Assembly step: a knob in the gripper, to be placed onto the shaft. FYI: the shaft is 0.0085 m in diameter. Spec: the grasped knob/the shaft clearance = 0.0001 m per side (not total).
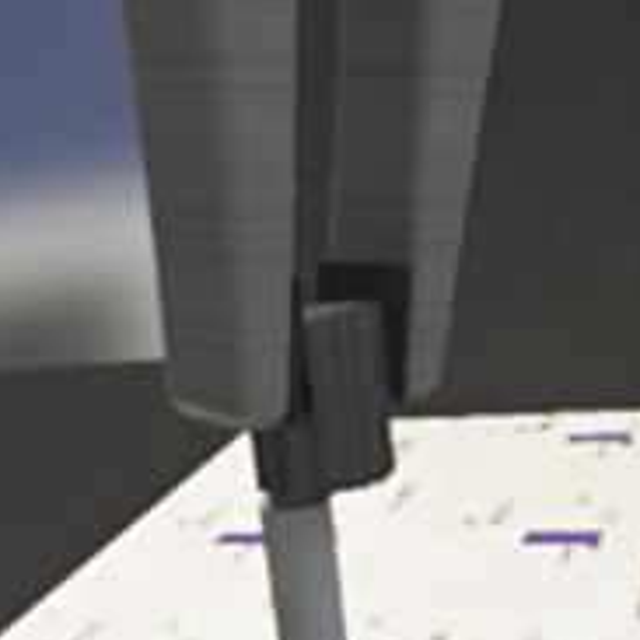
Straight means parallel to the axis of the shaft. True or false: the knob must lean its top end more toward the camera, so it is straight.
True
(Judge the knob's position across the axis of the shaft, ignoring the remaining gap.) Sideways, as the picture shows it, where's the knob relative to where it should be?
Too far right
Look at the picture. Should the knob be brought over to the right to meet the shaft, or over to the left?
left
